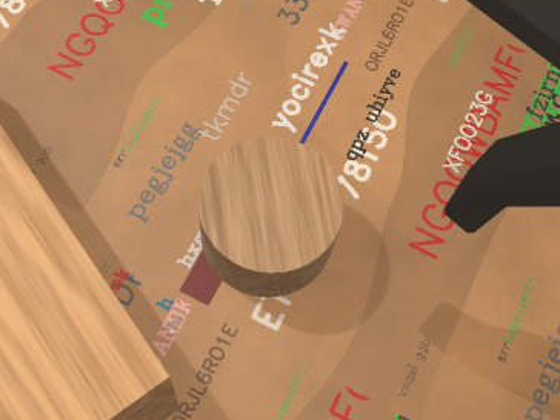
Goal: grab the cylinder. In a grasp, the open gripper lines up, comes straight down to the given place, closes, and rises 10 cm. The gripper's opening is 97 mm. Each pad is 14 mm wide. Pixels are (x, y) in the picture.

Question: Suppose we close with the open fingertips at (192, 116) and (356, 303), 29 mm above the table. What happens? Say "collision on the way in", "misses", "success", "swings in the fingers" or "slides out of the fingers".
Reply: success
